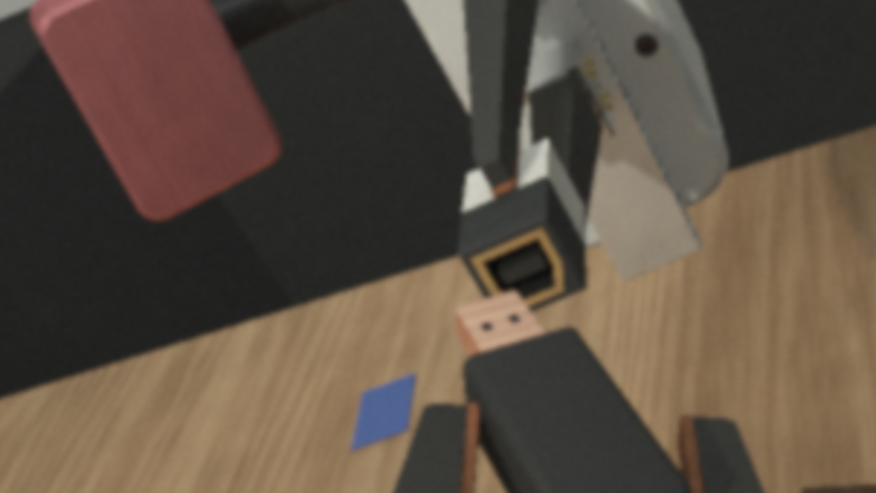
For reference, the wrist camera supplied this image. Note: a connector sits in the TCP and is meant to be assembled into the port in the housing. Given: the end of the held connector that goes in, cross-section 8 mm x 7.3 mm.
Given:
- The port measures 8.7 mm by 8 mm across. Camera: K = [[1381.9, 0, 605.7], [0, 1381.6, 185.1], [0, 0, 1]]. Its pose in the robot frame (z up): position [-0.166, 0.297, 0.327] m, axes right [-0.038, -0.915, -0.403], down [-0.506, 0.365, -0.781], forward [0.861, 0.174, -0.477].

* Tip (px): (486, 321)
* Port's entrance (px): (522, 272)
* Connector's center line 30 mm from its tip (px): (582, 470)
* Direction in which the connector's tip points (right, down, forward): [-0.41, -0.46, 0.78]
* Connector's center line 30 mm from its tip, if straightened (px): (473, 470)
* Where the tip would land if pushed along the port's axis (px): (492, 252)
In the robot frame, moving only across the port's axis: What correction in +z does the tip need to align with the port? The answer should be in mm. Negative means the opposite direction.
-4.6
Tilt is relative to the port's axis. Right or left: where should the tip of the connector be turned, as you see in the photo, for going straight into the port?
right
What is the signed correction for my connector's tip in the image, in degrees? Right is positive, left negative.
22.9°
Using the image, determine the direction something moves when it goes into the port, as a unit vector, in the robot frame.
[1.00, 0.03, -0.07]
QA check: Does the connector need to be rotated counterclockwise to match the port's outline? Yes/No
Yes
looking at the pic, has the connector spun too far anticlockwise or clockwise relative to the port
clockwise
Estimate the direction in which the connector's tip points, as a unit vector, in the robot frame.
[0.93, 0.35, 0.15]
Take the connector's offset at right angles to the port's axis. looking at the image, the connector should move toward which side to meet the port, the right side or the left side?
the right side
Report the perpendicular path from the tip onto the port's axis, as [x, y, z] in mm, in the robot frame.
[-0.3, -2.4, -4.6]
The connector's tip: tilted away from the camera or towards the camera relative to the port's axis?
Towards
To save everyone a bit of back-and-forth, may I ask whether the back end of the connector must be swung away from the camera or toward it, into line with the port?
Toward
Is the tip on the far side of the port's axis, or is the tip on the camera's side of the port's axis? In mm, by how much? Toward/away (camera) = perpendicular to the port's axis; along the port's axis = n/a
Camera's side, 2.9 mm
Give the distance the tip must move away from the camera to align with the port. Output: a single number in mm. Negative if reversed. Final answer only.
+2.9
